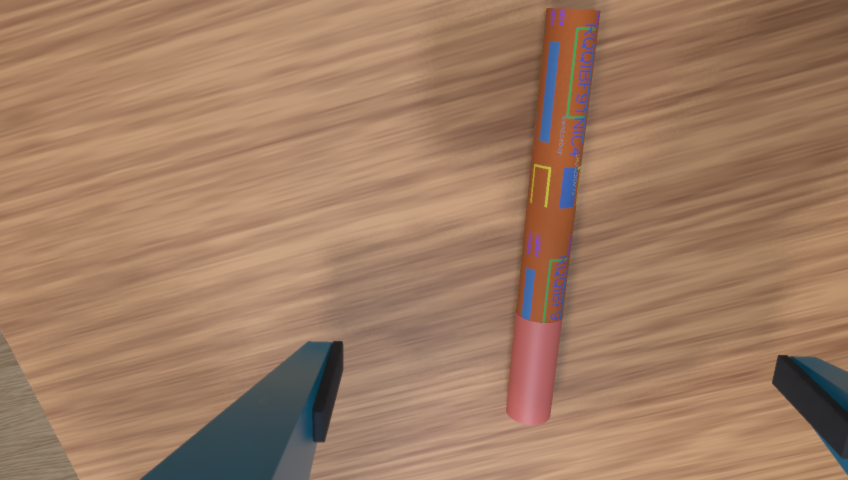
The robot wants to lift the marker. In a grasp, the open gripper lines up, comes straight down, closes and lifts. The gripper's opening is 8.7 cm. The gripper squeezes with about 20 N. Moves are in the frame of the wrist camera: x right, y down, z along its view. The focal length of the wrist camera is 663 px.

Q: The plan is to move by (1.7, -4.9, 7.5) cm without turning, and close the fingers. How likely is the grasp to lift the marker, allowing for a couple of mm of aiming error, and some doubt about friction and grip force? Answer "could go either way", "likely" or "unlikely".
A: could go either way

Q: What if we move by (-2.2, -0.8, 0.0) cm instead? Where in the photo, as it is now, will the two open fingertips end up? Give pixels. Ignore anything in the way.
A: (236, 317) and (666, 330)

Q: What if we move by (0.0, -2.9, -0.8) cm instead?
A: (338, 208) and (795, 222)

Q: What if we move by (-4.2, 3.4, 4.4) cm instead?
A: (207, 455) and (532, 465)

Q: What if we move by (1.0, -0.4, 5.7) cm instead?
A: (402, 306) and (703, 315)

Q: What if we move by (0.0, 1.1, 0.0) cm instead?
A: (343, 410) and (773, 423)
